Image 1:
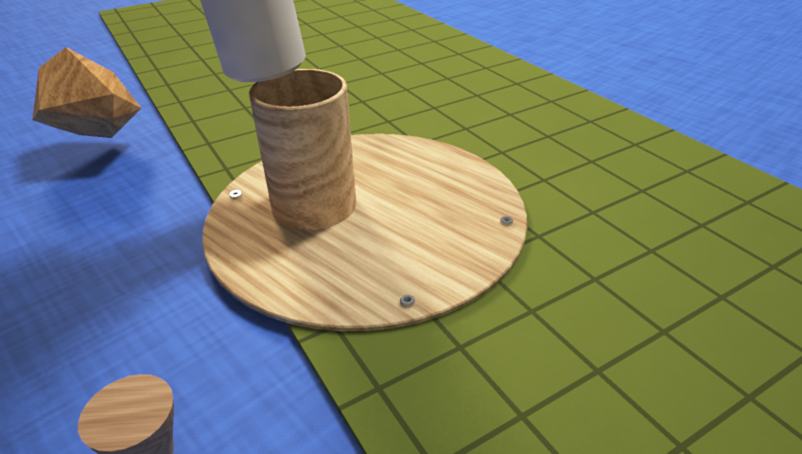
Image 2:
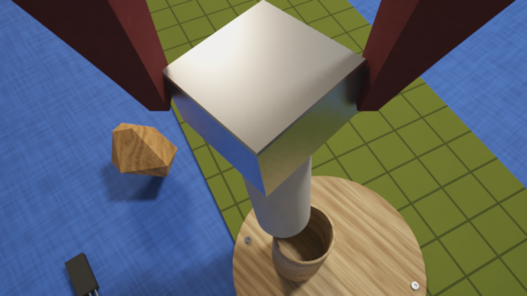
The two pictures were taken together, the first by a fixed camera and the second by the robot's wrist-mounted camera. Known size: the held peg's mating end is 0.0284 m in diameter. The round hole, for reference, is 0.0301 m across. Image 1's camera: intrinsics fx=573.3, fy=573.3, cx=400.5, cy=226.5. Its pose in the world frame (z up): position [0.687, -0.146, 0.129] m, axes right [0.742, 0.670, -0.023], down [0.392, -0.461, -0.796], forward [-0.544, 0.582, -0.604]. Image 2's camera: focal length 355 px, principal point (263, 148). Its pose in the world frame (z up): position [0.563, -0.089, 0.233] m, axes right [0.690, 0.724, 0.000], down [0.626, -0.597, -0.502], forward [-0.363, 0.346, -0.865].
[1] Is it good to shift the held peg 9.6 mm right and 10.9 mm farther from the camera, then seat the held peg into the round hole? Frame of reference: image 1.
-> No. That move goes the wrong way. Tilt the held peg's upper end 6° right and 2° closer to the camera, pivoting on its tip. Shift the held peg 9.6 mm right and 10.9 mm closer to the camera. Then slide it straight in.
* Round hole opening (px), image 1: (298, 87)
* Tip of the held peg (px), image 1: (266, 68)
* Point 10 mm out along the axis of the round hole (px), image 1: (293, 58)
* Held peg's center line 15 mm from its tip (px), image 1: (254, 24)
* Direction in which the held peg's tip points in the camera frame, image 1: [0.13, 0.80, 0.58]
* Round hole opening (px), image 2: (304, 232)
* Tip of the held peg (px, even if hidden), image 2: (282, 212)
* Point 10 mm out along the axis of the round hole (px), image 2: (306, 226)
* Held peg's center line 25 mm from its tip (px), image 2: (279, 192)
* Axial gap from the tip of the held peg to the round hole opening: 3.5 mm
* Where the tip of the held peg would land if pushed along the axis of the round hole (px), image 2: (282, 214)
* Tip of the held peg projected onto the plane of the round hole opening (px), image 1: (267, 77)
